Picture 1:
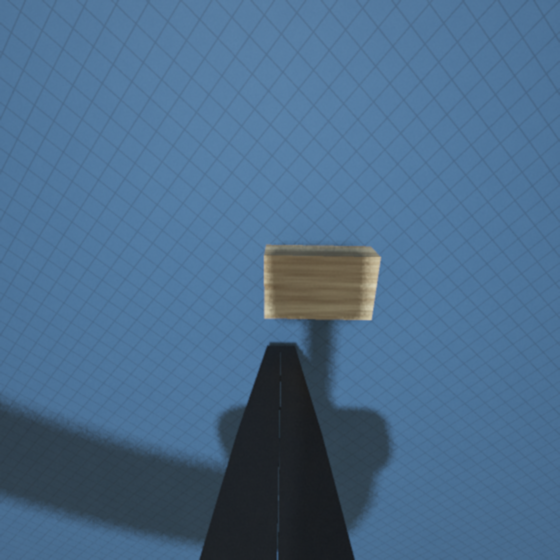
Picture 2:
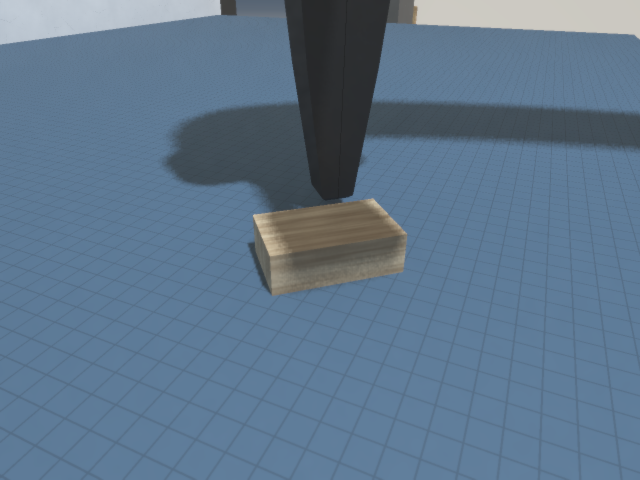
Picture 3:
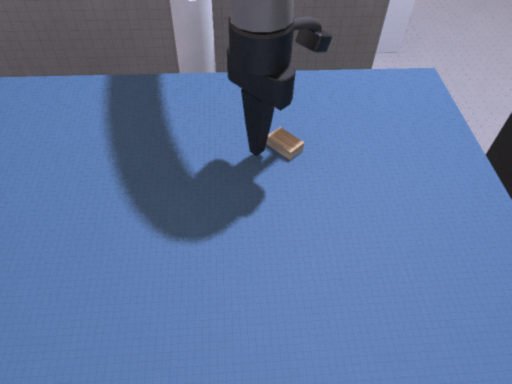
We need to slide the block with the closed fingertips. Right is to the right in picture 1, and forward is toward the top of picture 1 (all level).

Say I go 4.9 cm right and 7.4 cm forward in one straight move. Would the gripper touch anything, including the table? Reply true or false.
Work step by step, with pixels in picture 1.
Path of the gripper's tip: (280, 357) to (399, 211)
Height above the table: 0.7 cm to 0.7 cm
After 2.4 cm, a finger hits the block at (293, 317).
Answer: true
